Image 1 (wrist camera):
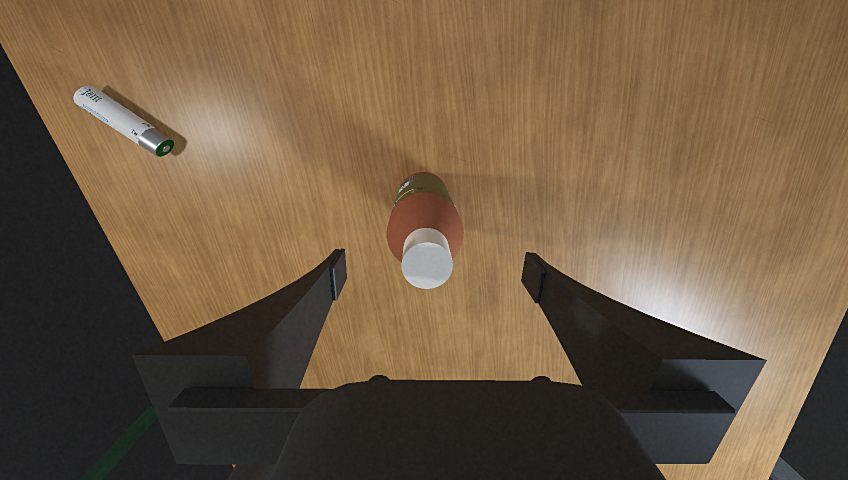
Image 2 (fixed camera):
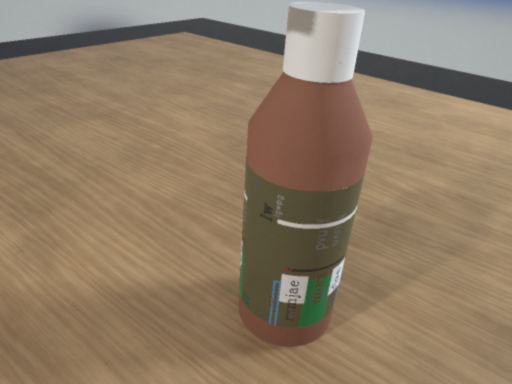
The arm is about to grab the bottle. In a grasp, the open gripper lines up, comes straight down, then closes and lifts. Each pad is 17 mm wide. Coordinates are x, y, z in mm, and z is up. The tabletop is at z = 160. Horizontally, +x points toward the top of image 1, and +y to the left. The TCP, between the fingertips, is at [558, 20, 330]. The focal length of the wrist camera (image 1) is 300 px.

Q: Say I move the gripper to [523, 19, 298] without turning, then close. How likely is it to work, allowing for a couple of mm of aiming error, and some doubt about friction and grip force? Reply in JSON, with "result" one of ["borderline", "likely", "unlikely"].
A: {"result": "unlikely"}

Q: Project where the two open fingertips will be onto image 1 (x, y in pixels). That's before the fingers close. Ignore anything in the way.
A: [364, 289] and [502, 291]

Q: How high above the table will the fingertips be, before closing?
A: 138 mm

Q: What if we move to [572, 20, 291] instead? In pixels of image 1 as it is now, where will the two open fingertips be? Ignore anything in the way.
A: [358, 212] and [505, 216]

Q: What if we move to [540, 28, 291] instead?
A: [350, 261] and [487, 263]

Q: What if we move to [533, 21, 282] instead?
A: [365, 265] and [495, 267]

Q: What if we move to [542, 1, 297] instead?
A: [391, 261] and [532, 263]
